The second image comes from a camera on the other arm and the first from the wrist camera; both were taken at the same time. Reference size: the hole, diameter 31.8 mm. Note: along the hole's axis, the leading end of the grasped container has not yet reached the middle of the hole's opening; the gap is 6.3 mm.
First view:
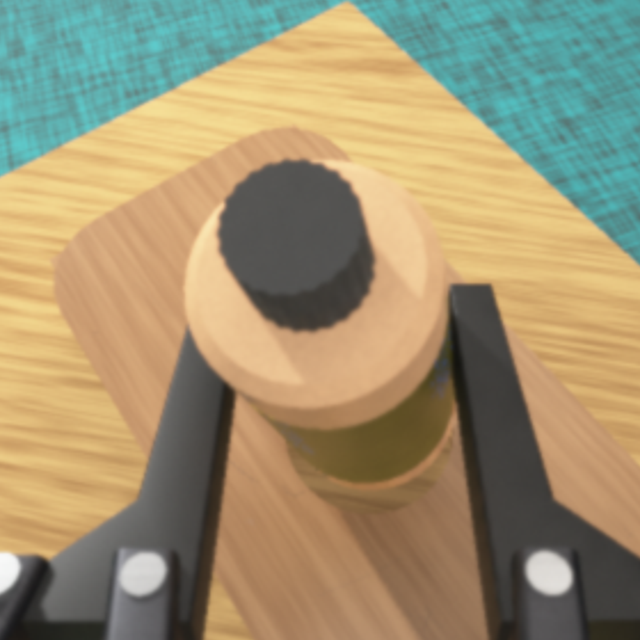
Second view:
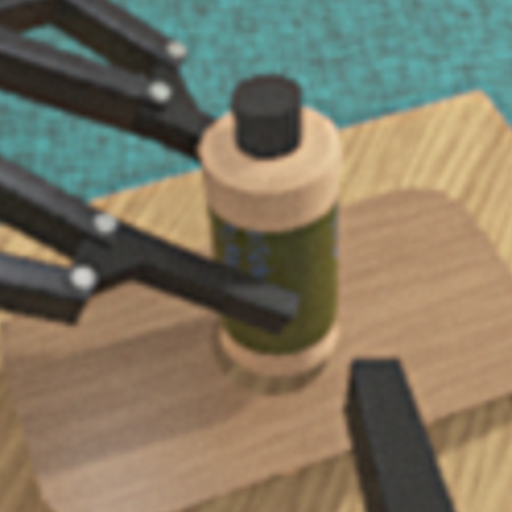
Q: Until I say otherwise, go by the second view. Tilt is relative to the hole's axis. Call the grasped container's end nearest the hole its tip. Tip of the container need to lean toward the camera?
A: No
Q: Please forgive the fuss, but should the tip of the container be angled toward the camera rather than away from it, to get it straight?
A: No
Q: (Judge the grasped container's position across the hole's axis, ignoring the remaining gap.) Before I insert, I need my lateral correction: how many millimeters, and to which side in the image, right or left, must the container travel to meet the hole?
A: 1.9 mm, left
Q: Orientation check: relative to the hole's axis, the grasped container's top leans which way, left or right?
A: left
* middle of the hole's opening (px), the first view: [368, 426]
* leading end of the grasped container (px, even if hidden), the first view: [371, 404]
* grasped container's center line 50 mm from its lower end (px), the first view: [330, 315]
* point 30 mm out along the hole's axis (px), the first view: [370, 359]
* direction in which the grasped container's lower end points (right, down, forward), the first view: [0.14, 0.47, 0.87]
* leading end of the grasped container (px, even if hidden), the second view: [278, 334]
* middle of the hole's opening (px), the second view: [270, 343]
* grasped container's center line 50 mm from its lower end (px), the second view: [271, 194]
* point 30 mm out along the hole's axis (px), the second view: [279, 281]
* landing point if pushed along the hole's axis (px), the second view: [276, 346]
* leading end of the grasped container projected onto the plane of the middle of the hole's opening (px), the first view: [371, 416]
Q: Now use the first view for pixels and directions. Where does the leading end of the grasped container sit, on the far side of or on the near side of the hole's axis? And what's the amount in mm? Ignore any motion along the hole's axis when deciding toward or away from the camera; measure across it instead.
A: far side, 2.0 mm
